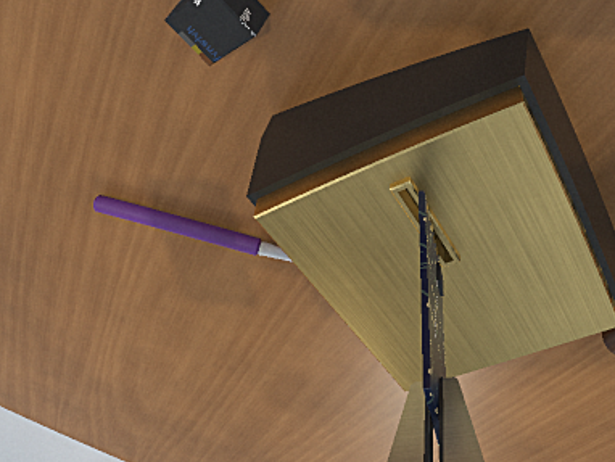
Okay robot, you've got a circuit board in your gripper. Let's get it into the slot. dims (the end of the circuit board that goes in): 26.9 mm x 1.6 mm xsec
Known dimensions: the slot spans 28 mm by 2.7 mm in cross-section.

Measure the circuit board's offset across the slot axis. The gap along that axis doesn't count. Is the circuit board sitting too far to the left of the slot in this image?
No
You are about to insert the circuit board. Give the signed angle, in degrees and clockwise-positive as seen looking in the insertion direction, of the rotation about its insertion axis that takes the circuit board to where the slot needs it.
-17°
